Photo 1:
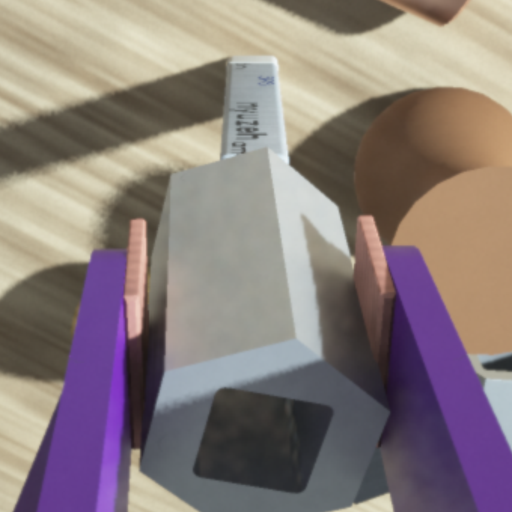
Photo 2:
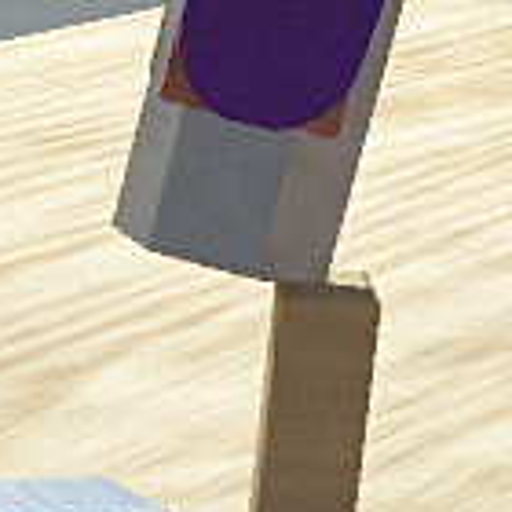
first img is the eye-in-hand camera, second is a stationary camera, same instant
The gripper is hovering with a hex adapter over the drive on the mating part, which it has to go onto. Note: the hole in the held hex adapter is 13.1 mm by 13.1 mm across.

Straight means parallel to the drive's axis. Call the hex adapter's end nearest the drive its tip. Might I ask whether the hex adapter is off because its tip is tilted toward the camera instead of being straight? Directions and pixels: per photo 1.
Yes

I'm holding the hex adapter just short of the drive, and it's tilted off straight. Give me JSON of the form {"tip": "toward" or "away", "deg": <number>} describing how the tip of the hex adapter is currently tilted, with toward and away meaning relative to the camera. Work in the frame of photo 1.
{"tip": "toward", "deg": 9}

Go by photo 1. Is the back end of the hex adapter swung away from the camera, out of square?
Yes

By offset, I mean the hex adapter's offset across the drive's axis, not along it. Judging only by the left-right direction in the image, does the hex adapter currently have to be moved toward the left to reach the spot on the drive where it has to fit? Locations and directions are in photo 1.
No

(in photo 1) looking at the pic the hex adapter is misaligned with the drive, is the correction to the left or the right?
to the right

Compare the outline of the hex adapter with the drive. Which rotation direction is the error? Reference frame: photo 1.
Clockwise

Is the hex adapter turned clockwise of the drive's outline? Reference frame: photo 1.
Yes.

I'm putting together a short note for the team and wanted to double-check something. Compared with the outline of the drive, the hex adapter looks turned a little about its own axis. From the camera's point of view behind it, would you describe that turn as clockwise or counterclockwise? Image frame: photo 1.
Clockwise

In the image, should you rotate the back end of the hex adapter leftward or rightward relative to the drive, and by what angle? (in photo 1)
Leftward, 3°

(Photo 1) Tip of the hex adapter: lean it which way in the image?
Right

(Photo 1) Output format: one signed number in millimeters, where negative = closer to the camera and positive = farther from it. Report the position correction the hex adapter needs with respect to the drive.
14.7

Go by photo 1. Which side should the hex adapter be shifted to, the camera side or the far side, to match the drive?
The far side, 14.7 mm.
